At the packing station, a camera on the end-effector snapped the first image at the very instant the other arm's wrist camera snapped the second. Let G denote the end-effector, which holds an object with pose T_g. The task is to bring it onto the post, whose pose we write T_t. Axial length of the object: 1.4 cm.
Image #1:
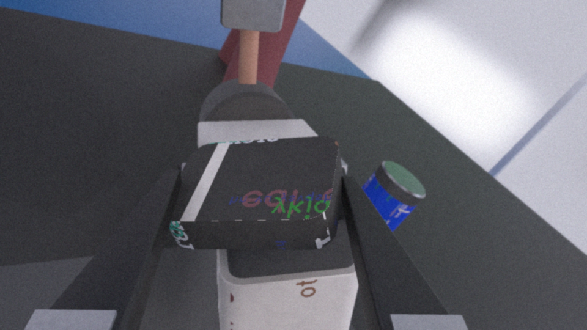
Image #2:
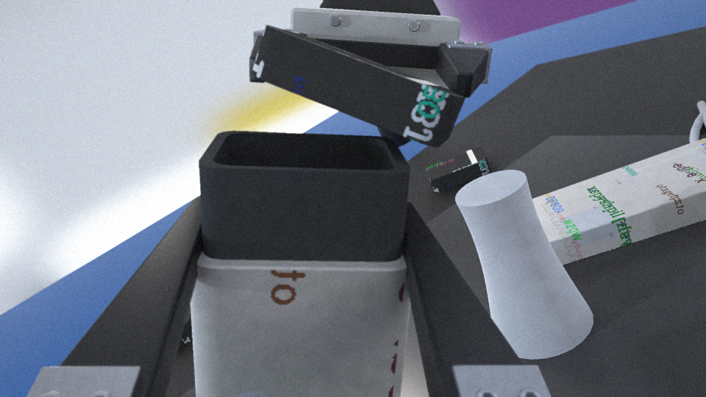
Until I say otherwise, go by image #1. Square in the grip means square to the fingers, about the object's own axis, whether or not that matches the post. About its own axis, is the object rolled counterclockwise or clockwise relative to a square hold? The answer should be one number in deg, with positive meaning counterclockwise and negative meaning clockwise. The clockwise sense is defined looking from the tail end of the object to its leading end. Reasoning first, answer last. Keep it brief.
Across its leading end, its midline runs from (190, 206) to (340, 203)
Square in the fingers, that would run from (186, 217) to (340, 191)
So it's rolled about 12° clockwise
Final answer: -12
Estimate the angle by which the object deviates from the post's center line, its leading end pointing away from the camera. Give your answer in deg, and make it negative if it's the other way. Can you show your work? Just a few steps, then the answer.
Leading end at (262, 204)
10 mm back along its center line: (255, 184)
If it were straight, that would be at (263, 182)
The difference has a component of 1.6 px toward the camera
At about 1.69 px/mm, that's 1.6 / 1.69 = 0.9 mm
Its tail end leans asin(0.9 / 10) = 5° that way, so its leading end points away from the camera
Final answer: 5
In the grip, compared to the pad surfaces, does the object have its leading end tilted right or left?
right
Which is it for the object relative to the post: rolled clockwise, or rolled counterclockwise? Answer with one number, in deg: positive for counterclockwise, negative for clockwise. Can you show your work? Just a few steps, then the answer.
Across its leading end, its midline runs from (190, 206) to (340, 203)
Matched to the post, that would run from (185, 227) to (337, 182)
So it's rolled about 22° clockwise
Final answer: -22
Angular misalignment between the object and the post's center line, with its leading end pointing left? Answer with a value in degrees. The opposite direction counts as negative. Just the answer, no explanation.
-15
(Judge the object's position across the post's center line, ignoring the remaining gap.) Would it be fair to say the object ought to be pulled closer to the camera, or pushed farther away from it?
pushed
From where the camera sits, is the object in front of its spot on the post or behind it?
in front
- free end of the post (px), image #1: (291, 196)
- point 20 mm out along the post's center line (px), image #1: (294, 155)
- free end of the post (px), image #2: (307, 149)
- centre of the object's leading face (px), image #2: (355, 107)
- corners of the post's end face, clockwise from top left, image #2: (220, 129), (392, 136), (414, 174), (193, 167)
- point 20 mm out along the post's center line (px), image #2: (309, 76)
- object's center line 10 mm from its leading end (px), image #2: (367, 75)
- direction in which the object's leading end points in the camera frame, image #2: [-0.33, 0.90, 0.27]
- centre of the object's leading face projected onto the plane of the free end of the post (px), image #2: (354, 137)
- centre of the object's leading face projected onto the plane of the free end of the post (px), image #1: (261, 224)
